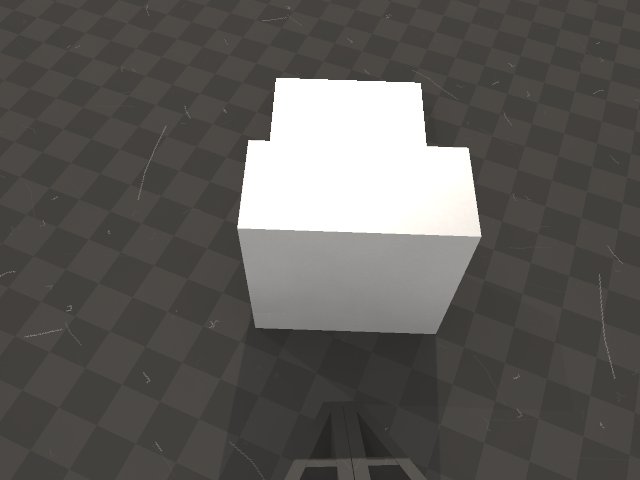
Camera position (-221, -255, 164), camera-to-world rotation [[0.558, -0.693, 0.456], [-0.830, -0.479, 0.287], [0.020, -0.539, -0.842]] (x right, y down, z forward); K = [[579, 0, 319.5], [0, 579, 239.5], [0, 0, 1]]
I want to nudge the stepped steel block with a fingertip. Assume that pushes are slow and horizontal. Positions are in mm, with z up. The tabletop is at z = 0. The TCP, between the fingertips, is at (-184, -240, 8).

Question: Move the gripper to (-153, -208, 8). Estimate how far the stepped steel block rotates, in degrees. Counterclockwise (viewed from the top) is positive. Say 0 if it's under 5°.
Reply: -8

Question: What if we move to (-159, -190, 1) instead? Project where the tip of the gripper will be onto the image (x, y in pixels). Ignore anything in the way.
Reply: (249, 281)

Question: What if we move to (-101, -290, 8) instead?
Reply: (628, 298)

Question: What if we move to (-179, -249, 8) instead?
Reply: (378, 437)

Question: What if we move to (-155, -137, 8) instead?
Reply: (129, 184)
